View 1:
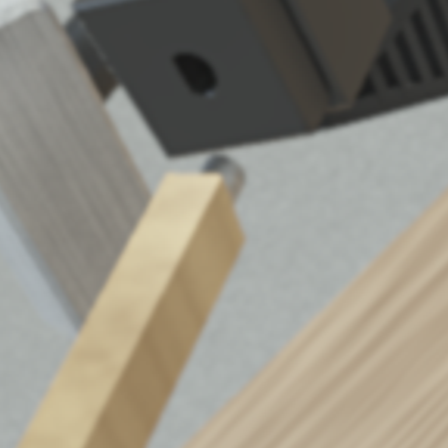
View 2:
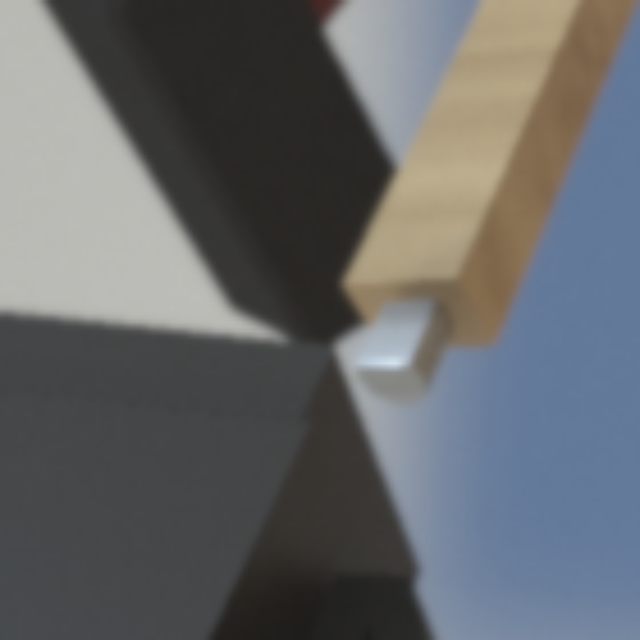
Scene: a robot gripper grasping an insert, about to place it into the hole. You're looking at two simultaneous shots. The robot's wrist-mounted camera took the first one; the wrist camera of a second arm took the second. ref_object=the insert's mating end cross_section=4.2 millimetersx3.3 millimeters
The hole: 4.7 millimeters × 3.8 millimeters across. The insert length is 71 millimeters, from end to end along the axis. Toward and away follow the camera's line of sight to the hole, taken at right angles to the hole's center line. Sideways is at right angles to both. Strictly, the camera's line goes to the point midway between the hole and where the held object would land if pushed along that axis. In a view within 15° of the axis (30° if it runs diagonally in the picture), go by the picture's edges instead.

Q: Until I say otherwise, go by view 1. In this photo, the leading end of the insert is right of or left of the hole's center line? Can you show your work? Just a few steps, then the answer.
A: Tip at x=225, y=171, hole at x=193, y=74
Gap along the axis ≈ 10.1 mm
Pushed straight in, it lands at x=257, y=108
Its miss has a component of 72.9 px right
Scale that way ≈ 10.97 px/mm
Offset = 72.9 / 10.97 = 6.6 mm
=> Right
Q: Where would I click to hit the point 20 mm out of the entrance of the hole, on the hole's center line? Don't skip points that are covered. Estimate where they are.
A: x=121, y=202
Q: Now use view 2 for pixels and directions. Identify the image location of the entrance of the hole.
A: x=223, y=442
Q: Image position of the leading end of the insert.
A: x=391, y=379
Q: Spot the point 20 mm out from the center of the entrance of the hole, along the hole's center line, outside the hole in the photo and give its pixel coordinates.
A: x=346, y=196
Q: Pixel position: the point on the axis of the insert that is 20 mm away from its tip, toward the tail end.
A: x=491, y=157
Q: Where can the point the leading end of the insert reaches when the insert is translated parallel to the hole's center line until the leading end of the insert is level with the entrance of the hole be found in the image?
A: x=333, y=509
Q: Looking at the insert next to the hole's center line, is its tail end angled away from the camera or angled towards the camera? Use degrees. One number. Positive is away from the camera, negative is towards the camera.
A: 0
